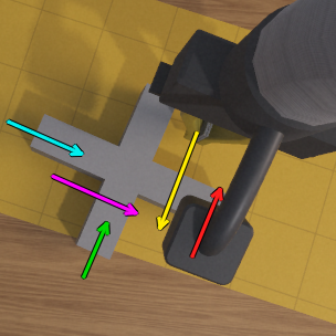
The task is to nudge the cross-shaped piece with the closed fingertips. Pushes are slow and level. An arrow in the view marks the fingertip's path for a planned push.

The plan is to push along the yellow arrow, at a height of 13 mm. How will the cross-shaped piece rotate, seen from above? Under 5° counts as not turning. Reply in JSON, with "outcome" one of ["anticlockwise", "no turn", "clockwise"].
{"outcome": "clockwise"}
